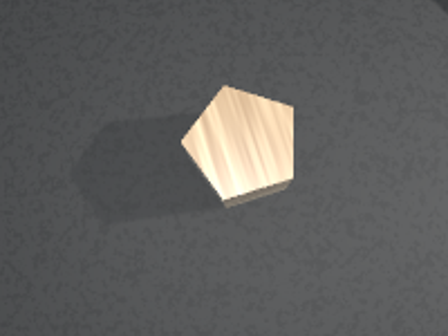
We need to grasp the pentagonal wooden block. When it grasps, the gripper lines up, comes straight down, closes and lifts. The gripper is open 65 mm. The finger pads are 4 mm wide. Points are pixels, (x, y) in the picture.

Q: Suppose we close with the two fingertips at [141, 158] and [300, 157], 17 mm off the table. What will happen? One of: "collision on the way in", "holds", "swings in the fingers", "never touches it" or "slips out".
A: holds
